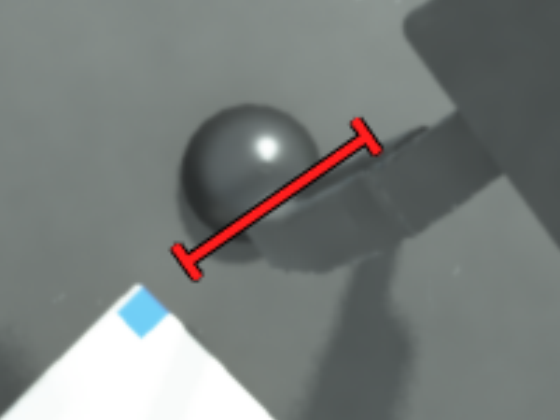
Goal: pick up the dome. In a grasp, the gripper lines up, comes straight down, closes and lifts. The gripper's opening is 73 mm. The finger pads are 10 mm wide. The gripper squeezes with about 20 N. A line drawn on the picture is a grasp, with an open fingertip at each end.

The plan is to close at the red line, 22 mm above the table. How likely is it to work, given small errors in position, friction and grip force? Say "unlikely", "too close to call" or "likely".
unlikely
